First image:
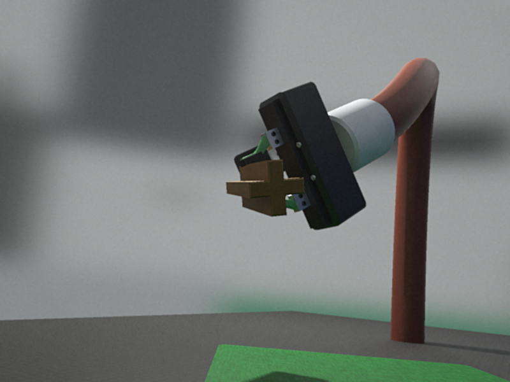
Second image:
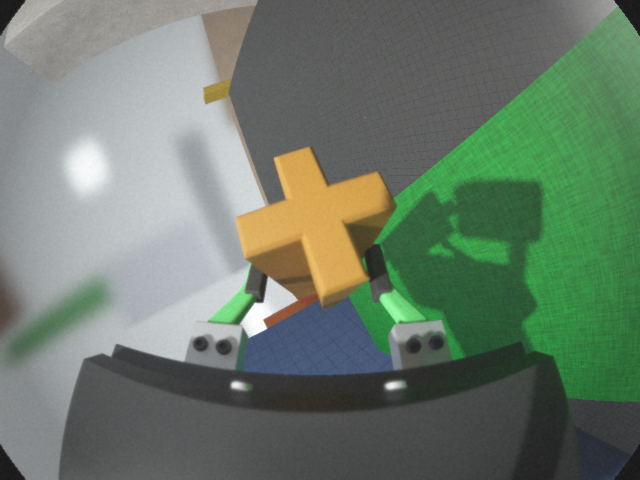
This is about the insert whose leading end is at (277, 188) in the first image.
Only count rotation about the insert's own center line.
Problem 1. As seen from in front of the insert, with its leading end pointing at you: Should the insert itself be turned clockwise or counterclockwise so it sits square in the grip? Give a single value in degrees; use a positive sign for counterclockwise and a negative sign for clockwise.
19
